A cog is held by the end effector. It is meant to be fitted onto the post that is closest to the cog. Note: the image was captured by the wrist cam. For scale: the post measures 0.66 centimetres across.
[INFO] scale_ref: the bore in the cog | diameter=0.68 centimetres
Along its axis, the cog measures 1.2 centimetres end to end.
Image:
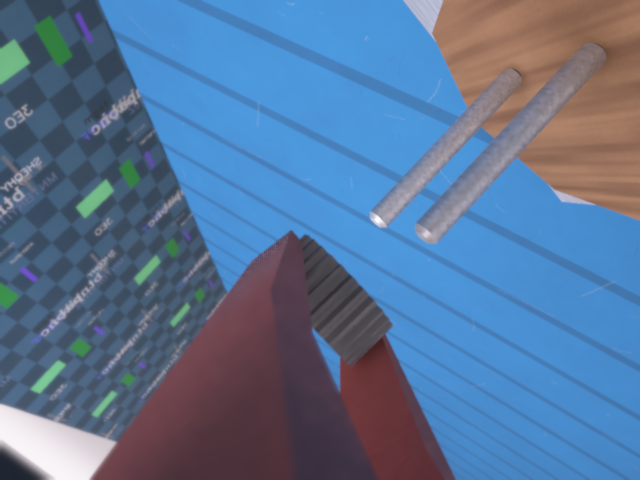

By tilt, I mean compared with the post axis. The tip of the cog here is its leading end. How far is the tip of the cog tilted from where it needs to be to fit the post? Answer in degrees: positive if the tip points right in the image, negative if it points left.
+3°
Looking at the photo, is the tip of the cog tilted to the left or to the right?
To the right.
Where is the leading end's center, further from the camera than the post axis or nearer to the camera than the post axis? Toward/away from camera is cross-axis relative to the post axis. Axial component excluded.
Nearer
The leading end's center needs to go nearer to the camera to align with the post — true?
No
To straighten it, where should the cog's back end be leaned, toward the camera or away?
It should be leaned away from the camera.
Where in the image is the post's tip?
[422, 237]
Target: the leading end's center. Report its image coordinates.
[347, 279]
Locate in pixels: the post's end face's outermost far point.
[420, 238]
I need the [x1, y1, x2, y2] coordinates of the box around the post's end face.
[415, 230, 429, 243]
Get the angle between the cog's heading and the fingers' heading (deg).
71
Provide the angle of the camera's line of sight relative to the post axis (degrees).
78
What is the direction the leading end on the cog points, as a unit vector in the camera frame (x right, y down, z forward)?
[0.73, -0.68, 0.10]
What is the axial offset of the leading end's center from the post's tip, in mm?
18.7
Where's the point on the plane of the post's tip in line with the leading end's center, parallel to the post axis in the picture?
[407, 216]
